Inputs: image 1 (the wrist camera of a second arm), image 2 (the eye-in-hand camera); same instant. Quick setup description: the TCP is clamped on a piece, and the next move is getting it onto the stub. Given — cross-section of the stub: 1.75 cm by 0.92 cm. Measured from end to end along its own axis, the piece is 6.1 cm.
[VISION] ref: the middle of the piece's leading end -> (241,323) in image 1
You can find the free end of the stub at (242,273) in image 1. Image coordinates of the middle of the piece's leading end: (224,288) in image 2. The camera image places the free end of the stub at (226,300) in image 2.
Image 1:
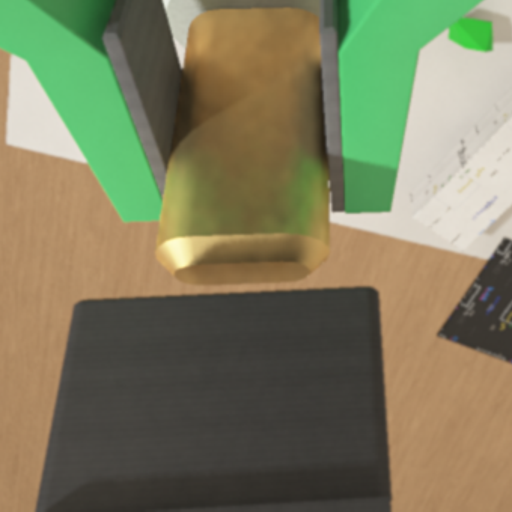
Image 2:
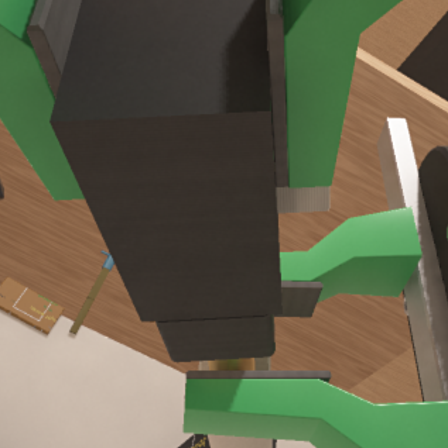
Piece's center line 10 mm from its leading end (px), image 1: (235,436)
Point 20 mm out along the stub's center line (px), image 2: (219,244)

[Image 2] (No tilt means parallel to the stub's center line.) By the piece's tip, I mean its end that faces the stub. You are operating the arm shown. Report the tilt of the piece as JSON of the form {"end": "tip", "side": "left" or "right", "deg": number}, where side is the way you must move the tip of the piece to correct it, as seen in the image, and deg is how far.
{"end": "tip", "side": "left", "deg": 2.1}
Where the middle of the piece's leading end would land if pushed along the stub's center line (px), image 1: (244,274)

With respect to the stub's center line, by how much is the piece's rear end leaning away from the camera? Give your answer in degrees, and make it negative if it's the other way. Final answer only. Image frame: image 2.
-0.2
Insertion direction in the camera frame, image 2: [-0.02, 0.67, 0.75]
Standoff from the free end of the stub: 5 mm
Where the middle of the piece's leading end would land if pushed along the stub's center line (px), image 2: (225,301)

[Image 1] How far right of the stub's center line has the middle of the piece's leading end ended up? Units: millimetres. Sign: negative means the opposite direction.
0
